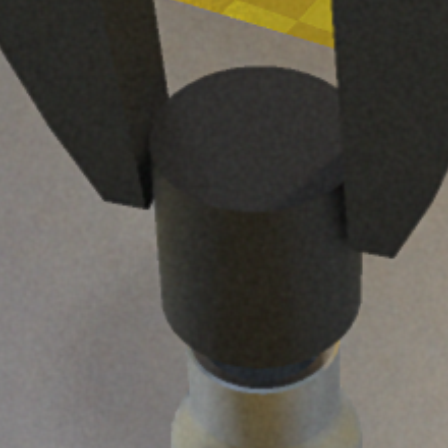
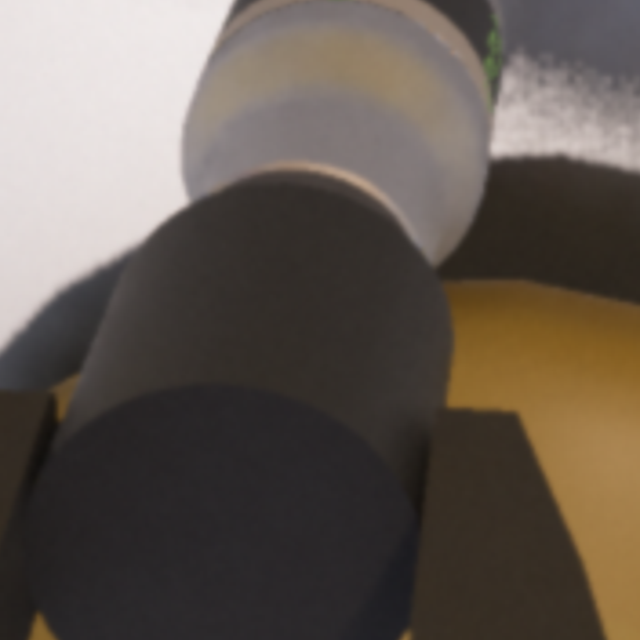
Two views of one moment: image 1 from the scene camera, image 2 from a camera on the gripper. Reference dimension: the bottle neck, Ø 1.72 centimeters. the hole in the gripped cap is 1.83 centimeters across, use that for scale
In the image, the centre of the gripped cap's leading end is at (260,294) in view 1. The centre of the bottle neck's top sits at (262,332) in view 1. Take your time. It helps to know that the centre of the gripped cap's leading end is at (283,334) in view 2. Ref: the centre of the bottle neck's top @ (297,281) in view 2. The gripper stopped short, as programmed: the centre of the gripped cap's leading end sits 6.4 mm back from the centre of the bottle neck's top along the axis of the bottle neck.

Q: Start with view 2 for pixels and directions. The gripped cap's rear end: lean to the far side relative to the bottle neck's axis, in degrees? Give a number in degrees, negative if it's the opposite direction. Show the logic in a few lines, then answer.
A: Leading end at (283,334)
20 mm back along its center line: (233,521)
If it were straight, that would be at (230,519)
The difference has a component of 1.3 px to the far side
At about 15.39 px/mm, that's 1.3 / 15.39 = 0.1 mm
Its rear end leans asin(0.1 / 20) = 0° that way
=> 0

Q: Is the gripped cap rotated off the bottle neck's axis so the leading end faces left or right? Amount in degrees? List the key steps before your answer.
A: Leading end at (283,334)
20 mm back along its center line: (233,521)
If it were straight, that would be at (230,519)
The difference has a component of 3.1 px right
At about 18.07 px/mm, that's 3.1 / 18.07 = 0.2 mm
Its rear end leans asin(0.2 / 20) = 1° that way, so its leading end points left
=> left, 1°

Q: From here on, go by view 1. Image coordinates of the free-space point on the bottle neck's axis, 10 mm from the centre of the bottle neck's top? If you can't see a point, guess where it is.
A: (260,270)

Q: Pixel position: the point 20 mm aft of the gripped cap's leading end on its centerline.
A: (257,160)

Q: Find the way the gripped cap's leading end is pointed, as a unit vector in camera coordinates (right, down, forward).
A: [0.07, 0.70, 0.71]

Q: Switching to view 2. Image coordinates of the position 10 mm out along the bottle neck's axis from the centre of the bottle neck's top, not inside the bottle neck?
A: (275,361)

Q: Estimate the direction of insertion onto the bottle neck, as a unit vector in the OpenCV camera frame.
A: [0.01, -0.31, 0.95]

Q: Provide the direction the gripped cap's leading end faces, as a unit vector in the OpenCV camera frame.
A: [0.01, -0.32, 0.95]

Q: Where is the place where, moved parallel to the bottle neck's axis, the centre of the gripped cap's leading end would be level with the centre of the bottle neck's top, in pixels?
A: (297,284)

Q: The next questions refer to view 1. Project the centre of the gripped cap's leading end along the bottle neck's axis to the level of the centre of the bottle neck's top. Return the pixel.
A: (262,334)
